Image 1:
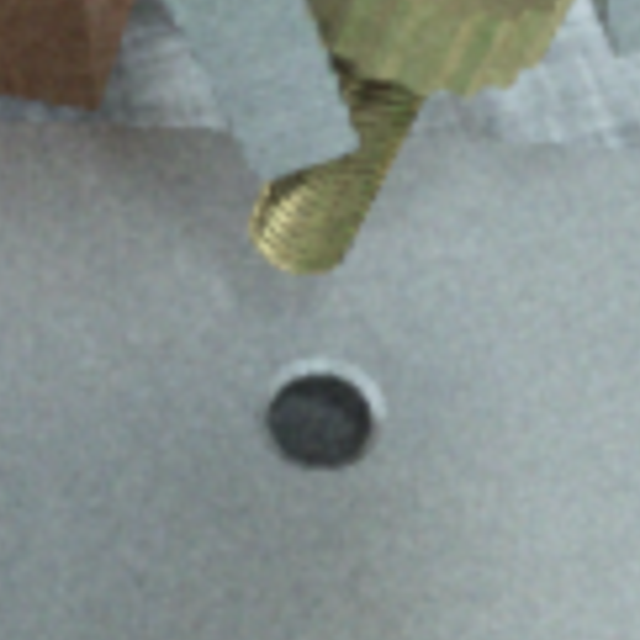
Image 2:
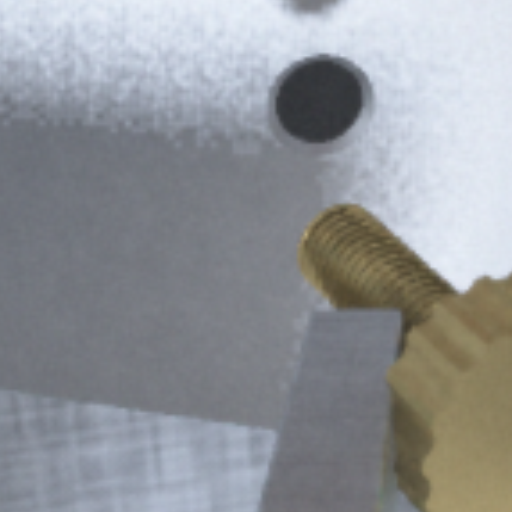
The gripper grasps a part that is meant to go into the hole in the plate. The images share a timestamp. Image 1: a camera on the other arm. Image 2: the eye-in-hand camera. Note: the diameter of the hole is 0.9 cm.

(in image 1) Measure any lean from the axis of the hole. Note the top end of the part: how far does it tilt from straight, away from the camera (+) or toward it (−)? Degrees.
6°
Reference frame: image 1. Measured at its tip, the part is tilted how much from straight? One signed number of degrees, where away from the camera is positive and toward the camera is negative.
-6°
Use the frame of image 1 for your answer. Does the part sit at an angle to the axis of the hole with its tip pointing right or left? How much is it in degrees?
left, 17°
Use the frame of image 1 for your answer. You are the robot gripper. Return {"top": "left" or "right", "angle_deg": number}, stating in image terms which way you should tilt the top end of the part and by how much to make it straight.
{"top": "left", "angle_deg": 17}
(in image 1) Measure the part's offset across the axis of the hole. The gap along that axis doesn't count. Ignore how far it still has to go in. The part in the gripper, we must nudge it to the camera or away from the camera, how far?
Away from the camera, 1 mm.
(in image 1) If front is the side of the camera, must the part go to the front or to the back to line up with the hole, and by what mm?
To the back, 1 mm.
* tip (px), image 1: (297, 236)
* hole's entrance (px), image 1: (320, 413)
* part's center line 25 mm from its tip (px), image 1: (404, 10)
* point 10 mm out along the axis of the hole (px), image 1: (321, 353)
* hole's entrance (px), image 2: (320, 105)
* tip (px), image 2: (337, 244)
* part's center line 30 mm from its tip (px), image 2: (509, 408)
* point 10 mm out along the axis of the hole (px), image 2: (333, 148)
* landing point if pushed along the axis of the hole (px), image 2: (300, 110)
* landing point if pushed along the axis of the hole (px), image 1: (297, 422)
